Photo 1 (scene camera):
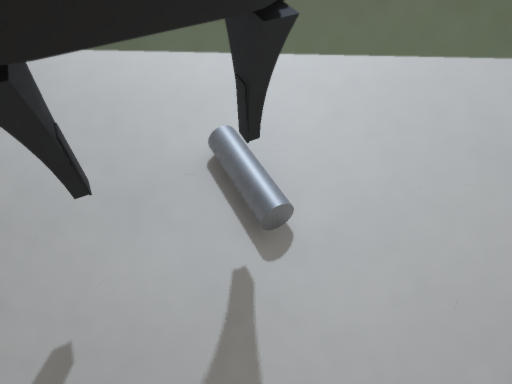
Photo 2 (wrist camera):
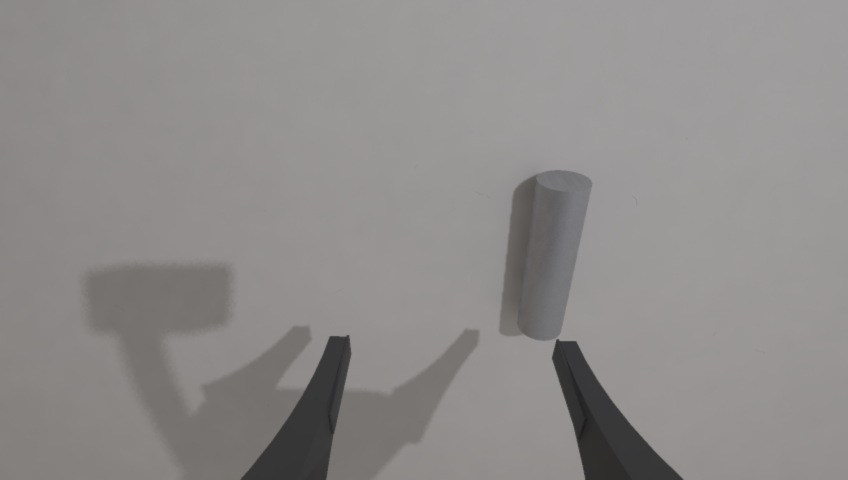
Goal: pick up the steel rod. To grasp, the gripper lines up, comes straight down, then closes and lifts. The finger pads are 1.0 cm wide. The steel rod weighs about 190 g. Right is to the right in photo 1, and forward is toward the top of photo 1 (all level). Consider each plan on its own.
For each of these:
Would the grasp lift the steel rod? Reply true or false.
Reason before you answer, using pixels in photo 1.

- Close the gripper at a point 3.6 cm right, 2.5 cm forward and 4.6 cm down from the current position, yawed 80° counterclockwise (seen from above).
Open fingertips: [236, 146] and [268, 234]
Their height above the table: 0.5 cm
Way in: a finger hits the steel rod at [228, 130].
Answer: false

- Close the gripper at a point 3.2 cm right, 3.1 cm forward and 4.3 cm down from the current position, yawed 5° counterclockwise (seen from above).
Open fingertips: [189, 198] and [294, 153]
Their height above the table: 0.8 cm
Way in: clear.
The fingers overlap it by 1.3 cm from their tips.
Width at the pads: 2.0 cm
Once gripped, the pads press on it head-on.
Weight: about 190 g
Center of mass: [247, 173], 0.2 cm horizontally from the middle of where it's gripped
The pads can hold that.
Answer: true

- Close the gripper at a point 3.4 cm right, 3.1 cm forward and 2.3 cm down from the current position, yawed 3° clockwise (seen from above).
Open fingertips: [183, 169] and [303, 133]
Their height above the table: 2.8 cm
Way in: clear.
Between the pads: nothing. They close 0.7 cm short of it.
Answer: false
